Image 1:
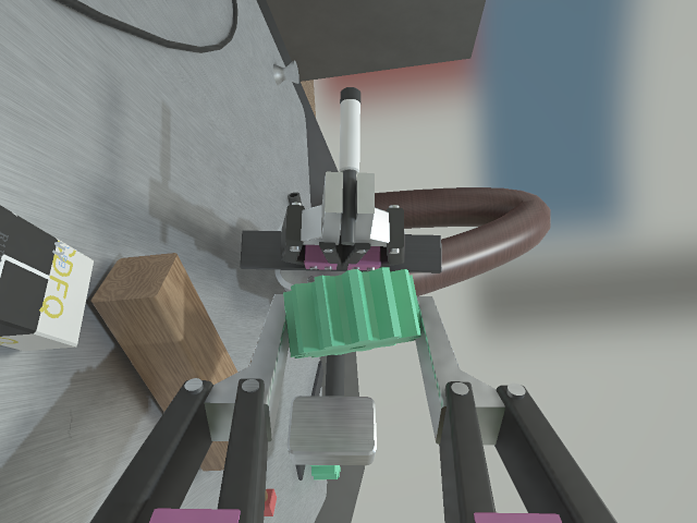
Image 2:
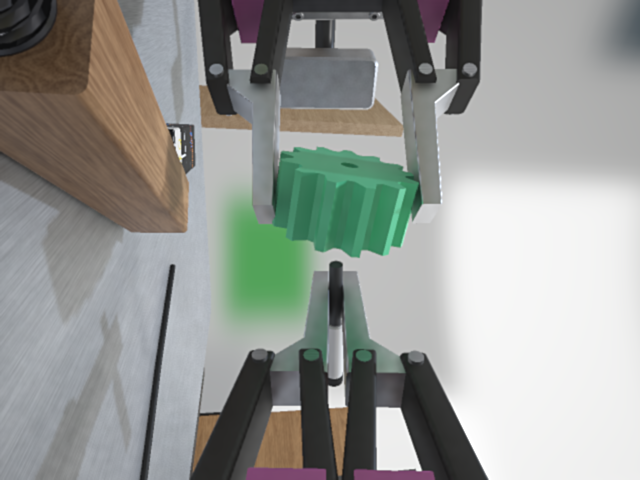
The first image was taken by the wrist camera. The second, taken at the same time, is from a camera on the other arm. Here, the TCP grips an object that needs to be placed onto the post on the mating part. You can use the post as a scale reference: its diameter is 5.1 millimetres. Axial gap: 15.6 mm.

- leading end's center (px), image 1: [348, 286]
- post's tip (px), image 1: [348, 243]
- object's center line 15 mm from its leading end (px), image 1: [354, 327]
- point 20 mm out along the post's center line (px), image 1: [347, 298]
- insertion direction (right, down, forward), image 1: [0.02, -0.98, 0.19]
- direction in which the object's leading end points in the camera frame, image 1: [-0.15, -0.95, 0.26]
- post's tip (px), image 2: [336, 264]
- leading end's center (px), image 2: [337, 226]
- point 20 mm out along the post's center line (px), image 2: [337, 215]
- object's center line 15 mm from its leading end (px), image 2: [345, 185]
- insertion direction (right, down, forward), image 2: [0.00, 0.87, 0.49]
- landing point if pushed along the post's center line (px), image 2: [336, 264]
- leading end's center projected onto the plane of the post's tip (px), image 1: [348, 243]

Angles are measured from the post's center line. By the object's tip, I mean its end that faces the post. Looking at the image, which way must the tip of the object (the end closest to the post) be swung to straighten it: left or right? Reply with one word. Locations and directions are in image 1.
right

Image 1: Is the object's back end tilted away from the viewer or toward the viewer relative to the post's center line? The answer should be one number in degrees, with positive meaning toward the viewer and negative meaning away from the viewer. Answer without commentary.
5

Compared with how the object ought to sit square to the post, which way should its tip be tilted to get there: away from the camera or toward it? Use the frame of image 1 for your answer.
Toward it

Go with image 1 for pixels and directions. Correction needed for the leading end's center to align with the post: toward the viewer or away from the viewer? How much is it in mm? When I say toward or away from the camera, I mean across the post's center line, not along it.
0 mm
